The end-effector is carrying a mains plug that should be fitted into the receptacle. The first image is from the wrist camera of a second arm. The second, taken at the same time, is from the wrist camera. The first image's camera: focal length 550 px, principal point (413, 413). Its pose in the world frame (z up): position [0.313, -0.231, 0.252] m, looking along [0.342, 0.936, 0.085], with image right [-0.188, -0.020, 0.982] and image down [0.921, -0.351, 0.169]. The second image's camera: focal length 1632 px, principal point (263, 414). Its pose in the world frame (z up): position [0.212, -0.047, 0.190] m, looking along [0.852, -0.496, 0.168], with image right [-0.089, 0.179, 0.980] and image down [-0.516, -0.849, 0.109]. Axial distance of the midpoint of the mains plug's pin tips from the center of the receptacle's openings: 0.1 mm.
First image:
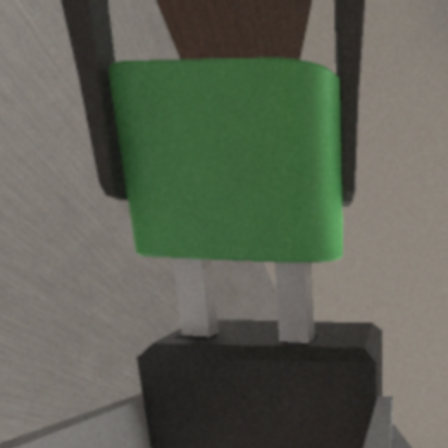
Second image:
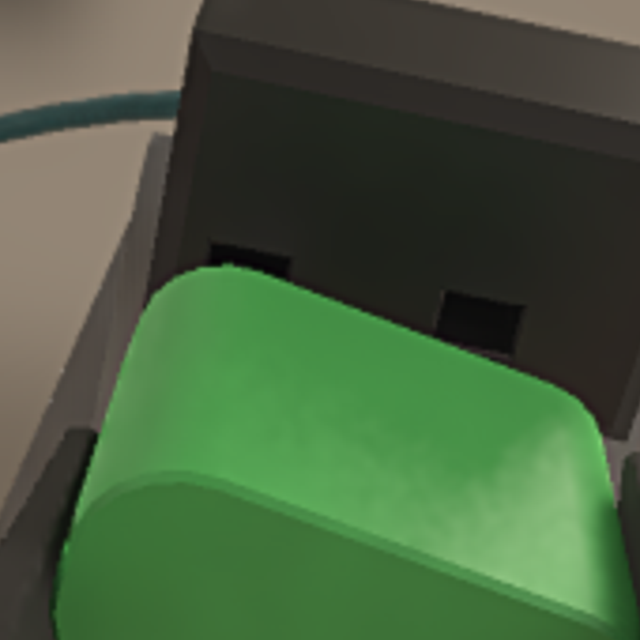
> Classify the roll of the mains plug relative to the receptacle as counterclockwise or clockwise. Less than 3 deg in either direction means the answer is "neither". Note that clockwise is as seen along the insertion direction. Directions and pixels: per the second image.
clockwise
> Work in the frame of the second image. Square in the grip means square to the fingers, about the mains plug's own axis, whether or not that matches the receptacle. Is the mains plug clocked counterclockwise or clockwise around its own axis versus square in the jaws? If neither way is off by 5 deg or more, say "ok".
clockwise
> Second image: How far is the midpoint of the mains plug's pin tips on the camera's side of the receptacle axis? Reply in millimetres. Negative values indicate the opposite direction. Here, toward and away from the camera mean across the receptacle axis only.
-3
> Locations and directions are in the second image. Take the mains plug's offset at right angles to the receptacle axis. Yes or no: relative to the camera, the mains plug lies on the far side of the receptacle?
Yes
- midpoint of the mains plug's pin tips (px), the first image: (248, 339)
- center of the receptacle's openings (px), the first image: (247, 336)
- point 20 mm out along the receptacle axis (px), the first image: (240, 241)
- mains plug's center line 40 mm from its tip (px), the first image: (231, 131)
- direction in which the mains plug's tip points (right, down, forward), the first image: [-0.02, 0.94, 0.35]
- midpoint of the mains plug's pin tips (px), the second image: (364, 331)
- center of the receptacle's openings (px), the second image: (361, 301)
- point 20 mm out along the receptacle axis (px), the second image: (356, 406)
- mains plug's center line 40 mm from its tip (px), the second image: (353, 579)
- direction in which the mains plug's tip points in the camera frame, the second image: [0.07, -0.49, 0.87]
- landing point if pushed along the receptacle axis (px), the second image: (364, 330)
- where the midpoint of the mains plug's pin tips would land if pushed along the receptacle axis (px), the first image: (248, 339)
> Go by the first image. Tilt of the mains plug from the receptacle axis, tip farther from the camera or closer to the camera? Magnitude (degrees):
0 deg
